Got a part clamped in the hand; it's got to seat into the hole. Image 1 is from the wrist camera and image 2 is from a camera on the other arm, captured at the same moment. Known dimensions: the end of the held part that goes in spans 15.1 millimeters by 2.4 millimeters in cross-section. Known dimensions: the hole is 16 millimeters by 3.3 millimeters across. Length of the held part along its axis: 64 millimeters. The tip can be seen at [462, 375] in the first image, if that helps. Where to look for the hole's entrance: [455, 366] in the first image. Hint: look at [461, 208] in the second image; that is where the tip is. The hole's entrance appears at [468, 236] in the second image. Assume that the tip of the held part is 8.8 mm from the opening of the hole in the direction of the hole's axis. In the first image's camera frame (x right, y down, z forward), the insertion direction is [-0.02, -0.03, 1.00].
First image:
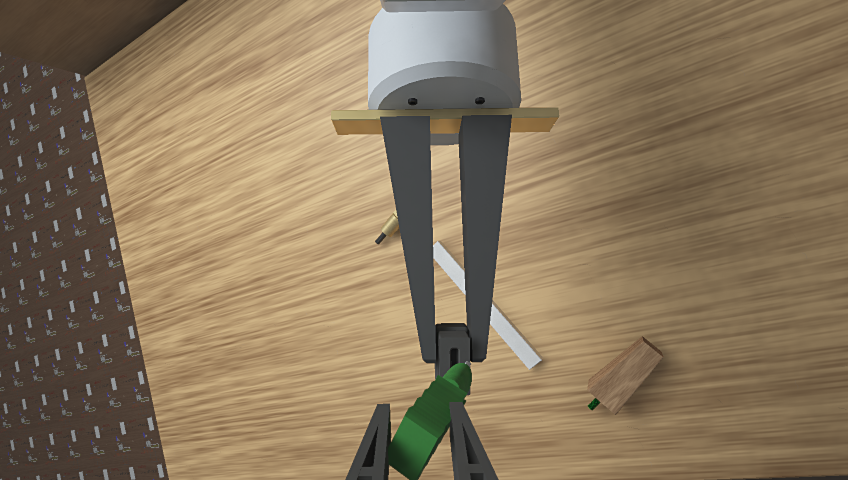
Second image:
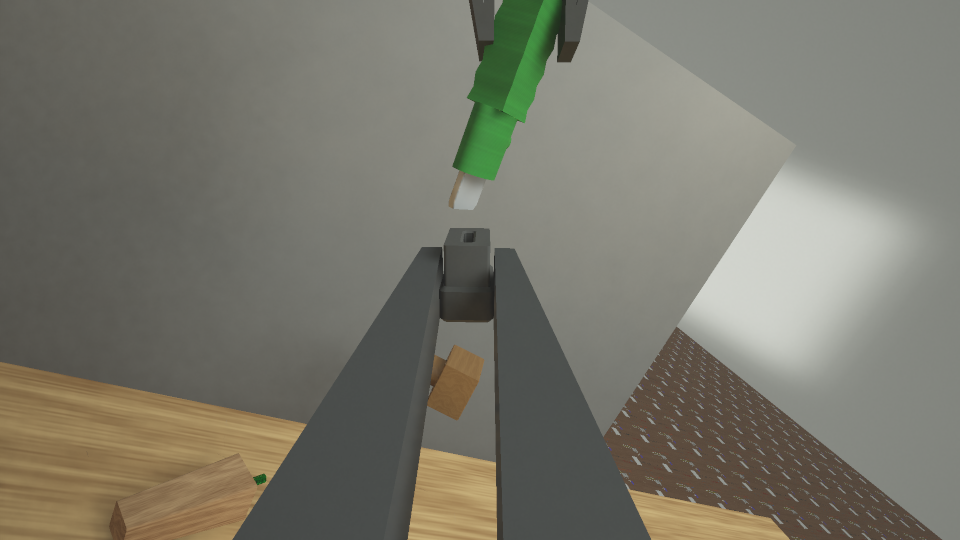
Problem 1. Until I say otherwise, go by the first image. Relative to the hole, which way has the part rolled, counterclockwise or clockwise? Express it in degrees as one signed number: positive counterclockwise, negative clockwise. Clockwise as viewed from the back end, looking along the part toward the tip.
-27.7

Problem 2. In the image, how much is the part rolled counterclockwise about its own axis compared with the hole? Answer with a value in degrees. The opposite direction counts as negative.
-27.7

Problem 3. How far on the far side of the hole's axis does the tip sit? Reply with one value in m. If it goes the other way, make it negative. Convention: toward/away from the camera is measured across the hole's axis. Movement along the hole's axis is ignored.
0.002

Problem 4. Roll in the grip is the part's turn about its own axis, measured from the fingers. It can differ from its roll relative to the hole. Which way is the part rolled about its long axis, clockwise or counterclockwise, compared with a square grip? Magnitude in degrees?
clockwise, 27.7°

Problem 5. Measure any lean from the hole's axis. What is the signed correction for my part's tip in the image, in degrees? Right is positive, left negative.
-19.2°

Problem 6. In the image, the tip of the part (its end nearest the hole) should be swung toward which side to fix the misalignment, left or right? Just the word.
left
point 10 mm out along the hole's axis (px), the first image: [457, 374]
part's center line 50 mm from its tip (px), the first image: [425, 427]
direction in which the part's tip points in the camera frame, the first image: [0.33, -0.03, 0.95]
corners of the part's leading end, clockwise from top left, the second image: [448, 206], [468, 207], [473, 210], [453, 208]
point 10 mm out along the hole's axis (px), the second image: [468, 204]
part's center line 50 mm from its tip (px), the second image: [521, 44]
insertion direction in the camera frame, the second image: [-0.01, 0.96, 0.29]
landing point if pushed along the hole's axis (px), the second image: [461, 235]
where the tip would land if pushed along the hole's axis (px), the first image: [460, 368]
